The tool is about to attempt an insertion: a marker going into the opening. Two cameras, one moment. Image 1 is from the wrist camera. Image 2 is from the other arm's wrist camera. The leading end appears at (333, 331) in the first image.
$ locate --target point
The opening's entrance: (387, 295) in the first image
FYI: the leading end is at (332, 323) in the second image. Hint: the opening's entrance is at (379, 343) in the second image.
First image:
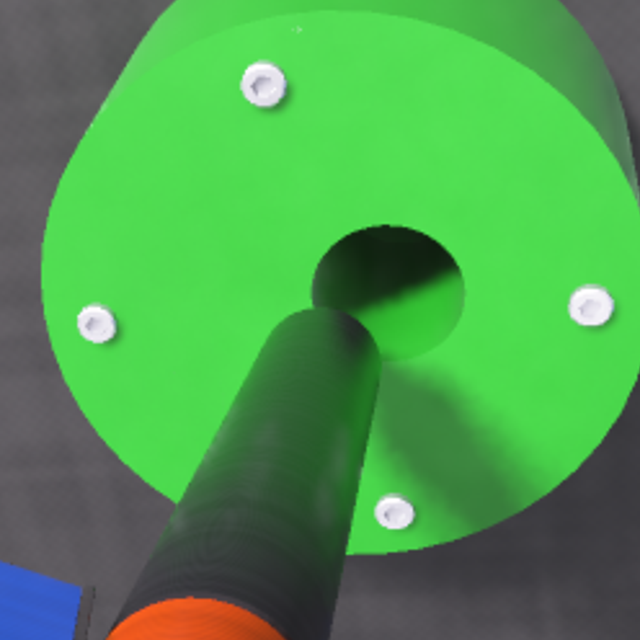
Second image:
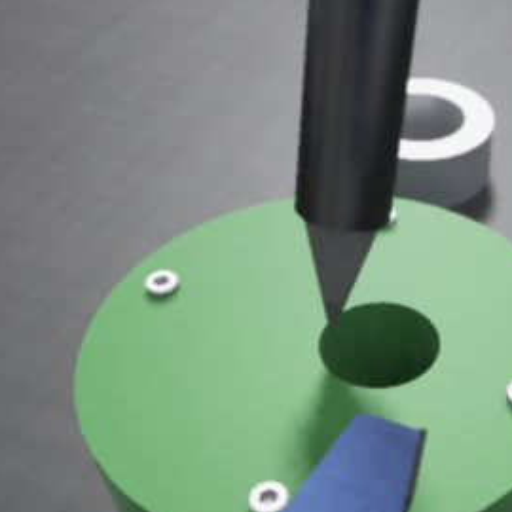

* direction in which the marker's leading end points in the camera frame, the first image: [0.19, -0.30, 0.94]
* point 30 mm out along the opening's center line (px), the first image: (371, 414)
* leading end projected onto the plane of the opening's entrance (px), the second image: (333, 342)
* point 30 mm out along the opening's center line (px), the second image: (372, 195)

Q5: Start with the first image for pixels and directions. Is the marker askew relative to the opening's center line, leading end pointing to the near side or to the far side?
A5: far side

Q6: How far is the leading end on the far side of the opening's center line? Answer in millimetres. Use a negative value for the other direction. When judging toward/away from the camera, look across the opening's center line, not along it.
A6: 4.2

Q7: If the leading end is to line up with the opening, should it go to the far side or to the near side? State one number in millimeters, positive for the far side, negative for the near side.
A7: -4.2
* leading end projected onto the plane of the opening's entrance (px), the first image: (336, 315)
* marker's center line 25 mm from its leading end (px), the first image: (316, 378)
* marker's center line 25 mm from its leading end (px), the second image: (346, 178)
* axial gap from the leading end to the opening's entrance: 4.4 mm
